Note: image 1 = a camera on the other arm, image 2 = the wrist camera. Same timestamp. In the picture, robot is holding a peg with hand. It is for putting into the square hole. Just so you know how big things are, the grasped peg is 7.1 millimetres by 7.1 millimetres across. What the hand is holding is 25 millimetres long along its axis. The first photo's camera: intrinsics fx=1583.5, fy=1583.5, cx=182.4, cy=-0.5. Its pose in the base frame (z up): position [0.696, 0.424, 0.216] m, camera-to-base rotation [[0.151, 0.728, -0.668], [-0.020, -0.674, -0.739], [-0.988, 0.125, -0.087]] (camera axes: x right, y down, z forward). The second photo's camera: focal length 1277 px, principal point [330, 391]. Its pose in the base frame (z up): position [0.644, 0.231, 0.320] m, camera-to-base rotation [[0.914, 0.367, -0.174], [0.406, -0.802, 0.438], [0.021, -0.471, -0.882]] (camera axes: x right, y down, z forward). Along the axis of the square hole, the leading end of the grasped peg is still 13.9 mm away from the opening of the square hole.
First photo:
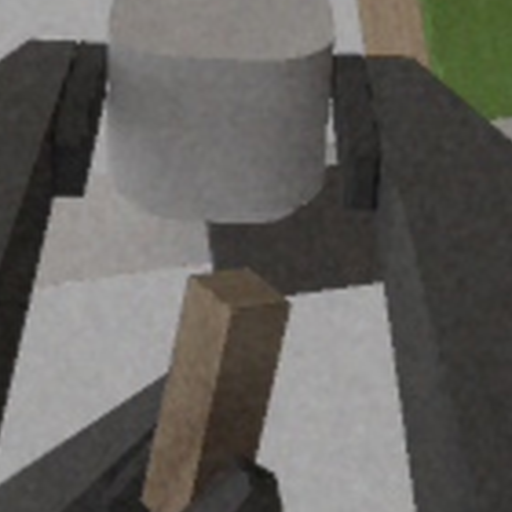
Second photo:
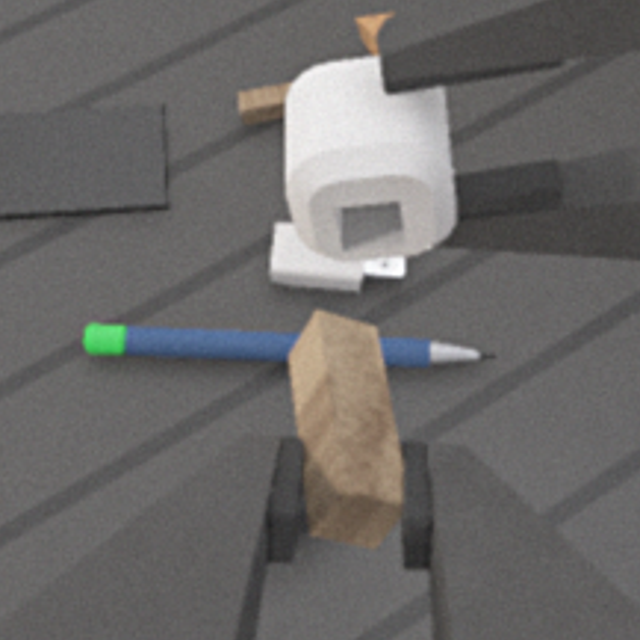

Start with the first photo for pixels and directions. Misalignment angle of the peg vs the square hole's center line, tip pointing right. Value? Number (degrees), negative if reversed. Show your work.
Tip at [240, 287]
20 mm back along its center line: [199, 472]
If it were straight, that would be at [230, 462]
The difference has a component of 30.4 px left
At about 10.25 px/mm, that's 30.4 / 10.25 = 3.0 mm
Its rear end leans asin(3.0 / 20) = 9° that way, so its tip points right
So: +9
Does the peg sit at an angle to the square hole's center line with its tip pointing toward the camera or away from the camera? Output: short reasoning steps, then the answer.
Tip at [240, 287]
20 mm back along its center line: [199, 472]
If it were straight, that would be at [230, 462]
The difference has a component of 14.9 px toward the camera
At about 6.63 px/mm, that's 14.9 / 6.63 = 2.2 mm
Its rear end leans asin(2.2 / 20) = 6° that way, so its tip points away from the camera
So: away
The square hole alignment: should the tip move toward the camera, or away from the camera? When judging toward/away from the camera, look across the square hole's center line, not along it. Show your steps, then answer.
The first photo: tip at [240, 287], square hole at [226, 180]
The second photo: tip at [332, 340], square hole at [370, 227]
Let g be the gap along the axis, d the offset away from the first photo's camera, and s the offset to the right in the first photo
s ≈ 1.7 mm
In the first photo it looks 9.9 mm out along the axis: 0.88 g - 0.48 d = 9.9
In the second photo it looks -4.8 mm across the axis (right is positive): -0.99 d + 0.11 s = -4.8
Solving: g = 14.0 mm, d = 5.0 mm
So: toward
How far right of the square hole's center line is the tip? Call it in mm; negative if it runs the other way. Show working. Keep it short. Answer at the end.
Tip at [240, 287], square hole at [226, 180]
Gap along the axis ≈ 13.9 mm
Pushed straight in, it lands at [247, 155]
Its miss has a component of 18.8 px right
Scale that way ≈ 11.26 px/mm
Offset = 18.8 / 11.26 = 1.7 mm
So: +1.7
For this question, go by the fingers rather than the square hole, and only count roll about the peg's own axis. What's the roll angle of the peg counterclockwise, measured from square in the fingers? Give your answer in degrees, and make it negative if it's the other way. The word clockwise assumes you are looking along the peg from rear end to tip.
-25
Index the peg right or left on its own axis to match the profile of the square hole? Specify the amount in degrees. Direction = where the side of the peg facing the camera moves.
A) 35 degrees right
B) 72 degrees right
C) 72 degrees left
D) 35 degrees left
D
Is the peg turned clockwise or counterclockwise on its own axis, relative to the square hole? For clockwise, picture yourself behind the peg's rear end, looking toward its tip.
clockwise
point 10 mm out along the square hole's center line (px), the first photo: [222, 279]
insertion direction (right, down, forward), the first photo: [0.03, -0.93, -0.38]
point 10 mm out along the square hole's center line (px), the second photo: [374, 296]
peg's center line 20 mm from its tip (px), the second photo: [354, 481]
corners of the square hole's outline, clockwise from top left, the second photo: [333, 208], [399, 201], [406, 244], [342, 252]
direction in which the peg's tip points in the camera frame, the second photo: [-0.11, -0.71, 0.69]
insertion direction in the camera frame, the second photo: [-0.02, -0.82, 0.57]
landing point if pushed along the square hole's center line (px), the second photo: [329, 242]
